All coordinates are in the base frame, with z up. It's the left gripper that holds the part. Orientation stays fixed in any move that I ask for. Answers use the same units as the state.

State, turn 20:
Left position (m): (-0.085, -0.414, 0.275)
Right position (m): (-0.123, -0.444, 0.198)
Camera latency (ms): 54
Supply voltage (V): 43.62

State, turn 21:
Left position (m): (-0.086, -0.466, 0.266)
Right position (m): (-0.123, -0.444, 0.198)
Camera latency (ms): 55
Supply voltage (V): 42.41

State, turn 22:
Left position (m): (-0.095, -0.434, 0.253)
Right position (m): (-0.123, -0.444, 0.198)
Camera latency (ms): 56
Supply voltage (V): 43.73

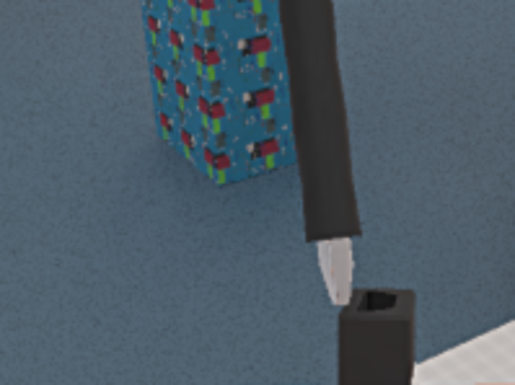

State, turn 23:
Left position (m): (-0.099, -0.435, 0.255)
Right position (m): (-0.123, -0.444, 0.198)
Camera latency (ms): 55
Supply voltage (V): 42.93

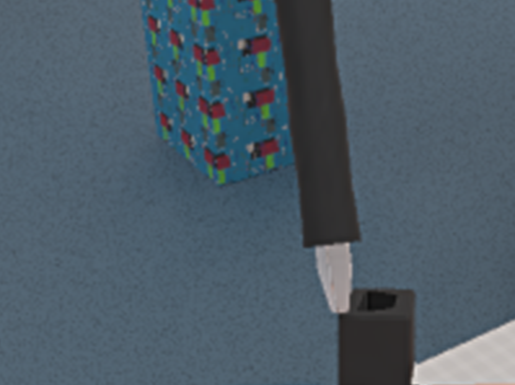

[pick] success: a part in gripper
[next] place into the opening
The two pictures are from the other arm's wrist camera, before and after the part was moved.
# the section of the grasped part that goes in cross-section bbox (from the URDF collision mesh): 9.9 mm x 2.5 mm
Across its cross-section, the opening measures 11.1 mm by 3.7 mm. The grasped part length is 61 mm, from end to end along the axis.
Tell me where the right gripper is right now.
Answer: (-0.123, -0.444, 0.198)
